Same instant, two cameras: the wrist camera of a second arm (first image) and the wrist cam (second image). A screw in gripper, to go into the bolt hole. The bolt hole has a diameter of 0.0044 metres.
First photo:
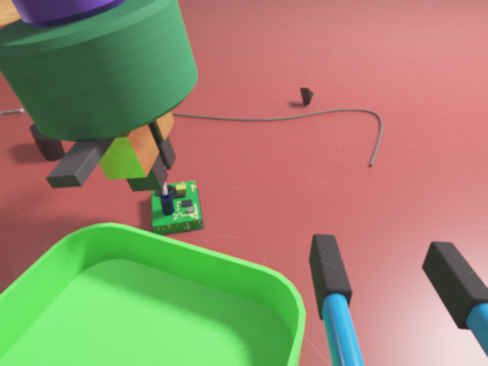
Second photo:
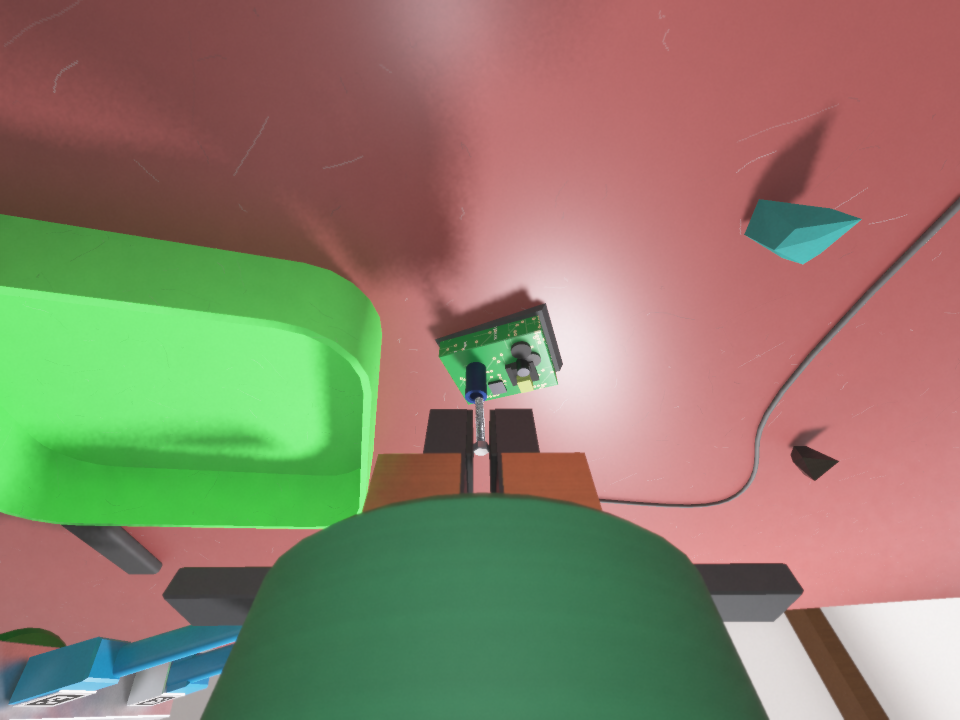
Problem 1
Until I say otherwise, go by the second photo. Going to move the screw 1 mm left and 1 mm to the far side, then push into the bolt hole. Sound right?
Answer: Yes. It's already straight, so go ahead.
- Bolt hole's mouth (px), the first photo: (165, 196)
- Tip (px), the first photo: (165, 193)
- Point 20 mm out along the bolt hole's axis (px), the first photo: (161, 172)
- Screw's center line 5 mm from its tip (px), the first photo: (164, 187)
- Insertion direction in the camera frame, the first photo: [-0.01, 0.74, 0.67]
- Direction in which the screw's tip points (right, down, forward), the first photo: [-0.03, 0.76, 0.65]
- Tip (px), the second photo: (479, 399)
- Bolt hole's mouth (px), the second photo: (476, 397)
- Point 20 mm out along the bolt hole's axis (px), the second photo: (475, 446)
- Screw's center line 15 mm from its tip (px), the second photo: (480, 436)
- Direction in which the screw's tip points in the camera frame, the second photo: [-0.03, -0.73, 0.69]
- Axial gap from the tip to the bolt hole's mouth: 2 mm
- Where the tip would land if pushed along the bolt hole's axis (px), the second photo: (479, 395)
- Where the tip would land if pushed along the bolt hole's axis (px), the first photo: (165, 195)
